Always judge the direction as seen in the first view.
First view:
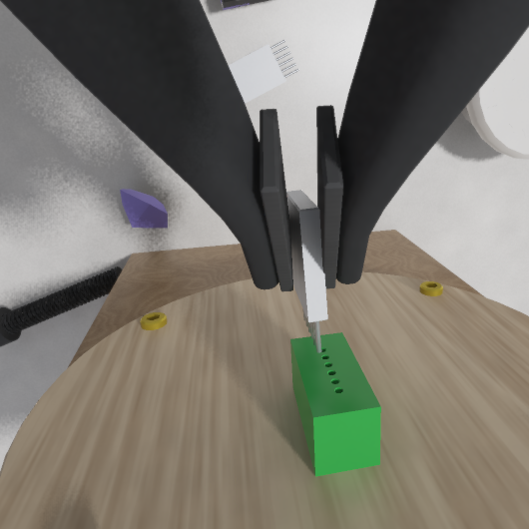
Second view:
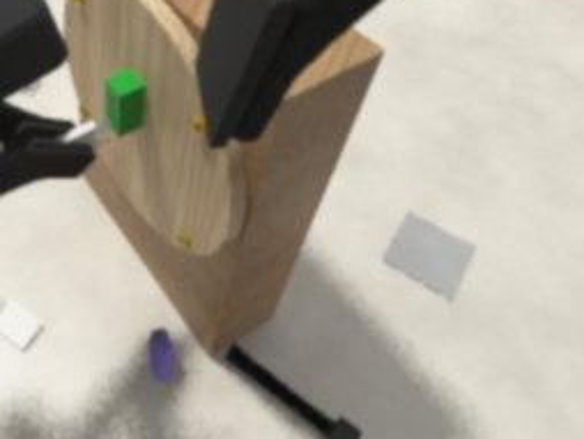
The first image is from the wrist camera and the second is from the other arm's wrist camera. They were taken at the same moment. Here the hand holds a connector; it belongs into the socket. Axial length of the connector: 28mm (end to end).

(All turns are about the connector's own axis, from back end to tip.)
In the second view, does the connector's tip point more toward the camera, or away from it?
Away
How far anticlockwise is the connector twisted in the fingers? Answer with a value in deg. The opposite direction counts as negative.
10
